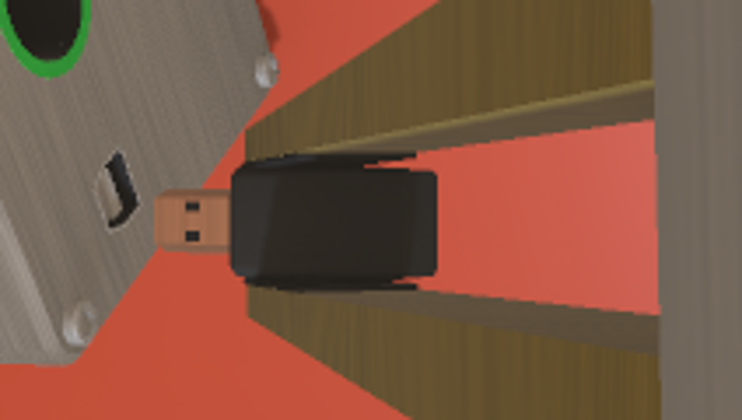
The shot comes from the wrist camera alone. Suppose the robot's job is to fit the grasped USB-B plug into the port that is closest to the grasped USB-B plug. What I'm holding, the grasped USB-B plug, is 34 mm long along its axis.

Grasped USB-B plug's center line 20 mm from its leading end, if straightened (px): (312, 218)
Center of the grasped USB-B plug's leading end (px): (168, 220)
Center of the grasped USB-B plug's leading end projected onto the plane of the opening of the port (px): (118, 221)
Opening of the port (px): (116, 192)
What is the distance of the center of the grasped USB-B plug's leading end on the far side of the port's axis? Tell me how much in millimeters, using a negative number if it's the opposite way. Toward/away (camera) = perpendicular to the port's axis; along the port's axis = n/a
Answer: 0.4
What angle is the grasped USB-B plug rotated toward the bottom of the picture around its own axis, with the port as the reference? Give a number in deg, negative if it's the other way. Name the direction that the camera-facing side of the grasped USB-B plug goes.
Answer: -34
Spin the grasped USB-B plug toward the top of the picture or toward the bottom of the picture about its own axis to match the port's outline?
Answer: Down
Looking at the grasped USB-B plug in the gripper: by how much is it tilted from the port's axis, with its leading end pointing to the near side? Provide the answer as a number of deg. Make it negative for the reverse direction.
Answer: -2
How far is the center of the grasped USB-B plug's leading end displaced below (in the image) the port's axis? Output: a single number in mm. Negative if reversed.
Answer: 3.7
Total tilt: 2°
